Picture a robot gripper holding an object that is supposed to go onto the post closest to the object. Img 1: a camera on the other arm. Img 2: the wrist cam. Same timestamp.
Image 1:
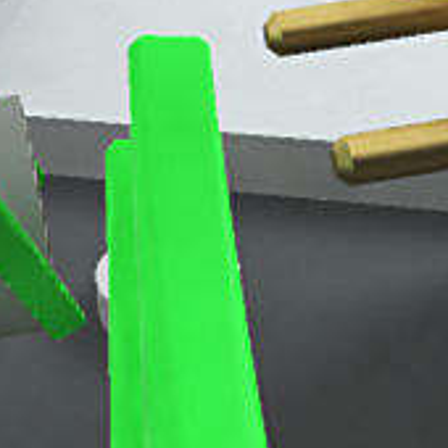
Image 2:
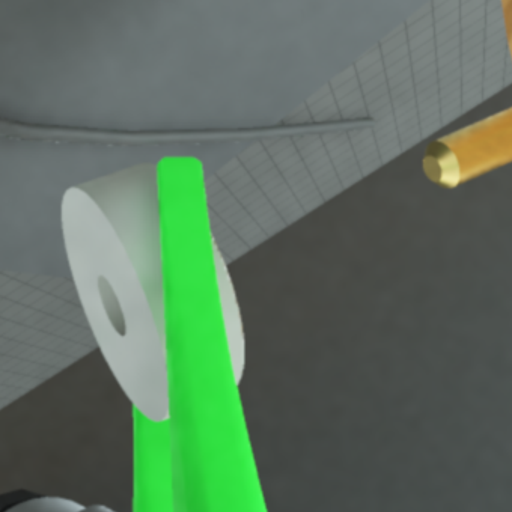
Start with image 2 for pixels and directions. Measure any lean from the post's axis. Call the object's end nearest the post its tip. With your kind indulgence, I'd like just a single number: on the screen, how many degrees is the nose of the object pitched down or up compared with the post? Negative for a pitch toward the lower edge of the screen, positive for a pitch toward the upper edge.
-2°
